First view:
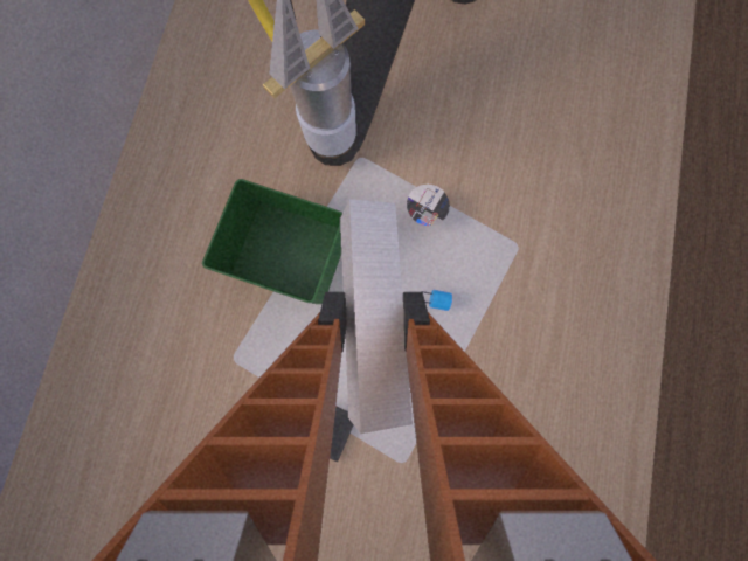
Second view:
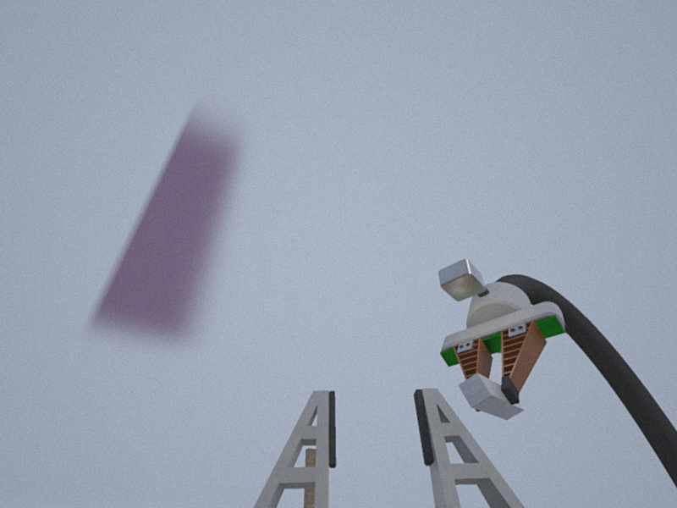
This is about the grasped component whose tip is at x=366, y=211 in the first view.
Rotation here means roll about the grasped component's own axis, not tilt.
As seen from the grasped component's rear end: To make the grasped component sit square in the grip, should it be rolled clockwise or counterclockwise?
Counterclockwise
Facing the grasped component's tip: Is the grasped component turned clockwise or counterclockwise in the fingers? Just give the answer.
Counterclockwise
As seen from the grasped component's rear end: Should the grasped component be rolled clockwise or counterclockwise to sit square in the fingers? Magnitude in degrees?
Counterclockwise, 18°
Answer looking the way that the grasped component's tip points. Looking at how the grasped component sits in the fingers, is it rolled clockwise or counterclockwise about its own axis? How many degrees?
Clockwise, 18°
